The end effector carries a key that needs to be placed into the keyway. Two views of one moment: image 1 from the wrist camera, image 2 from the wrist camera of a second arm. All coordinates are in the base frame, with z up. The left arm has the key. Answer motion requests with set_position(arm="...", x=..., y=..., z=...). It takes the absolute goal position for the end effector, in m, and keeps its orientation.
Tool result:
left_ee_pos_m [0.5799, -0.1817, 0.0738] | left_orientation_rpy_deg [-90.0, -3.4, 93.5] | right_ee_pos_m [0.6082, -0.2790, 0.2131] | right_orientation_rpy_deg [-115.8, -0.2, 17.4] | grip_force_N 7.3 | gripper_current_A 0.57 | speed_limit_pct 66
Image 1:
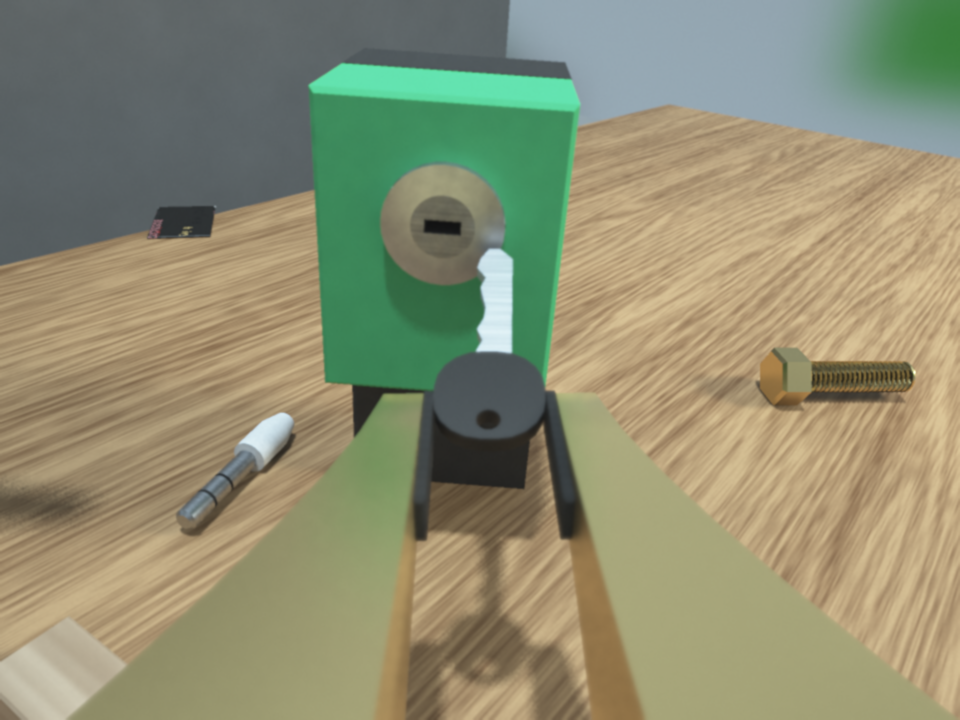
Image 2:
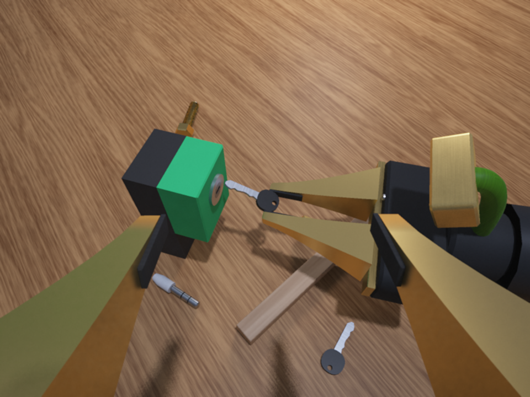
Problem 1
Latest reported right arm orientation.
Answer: [-115.8, -0.2, 17.4]
